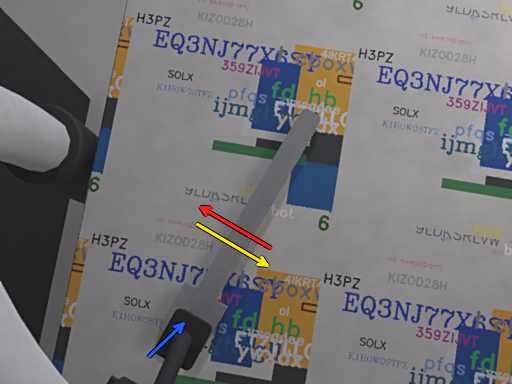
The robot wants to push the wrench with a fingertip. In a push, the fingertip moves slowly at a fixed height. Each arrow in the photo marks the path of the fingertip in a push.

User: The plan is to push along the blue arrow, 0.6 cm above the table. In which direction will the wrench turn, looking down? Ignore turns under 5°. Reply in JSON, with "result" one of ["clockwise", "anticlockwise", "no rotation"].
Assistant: {"result": "no rotation"}
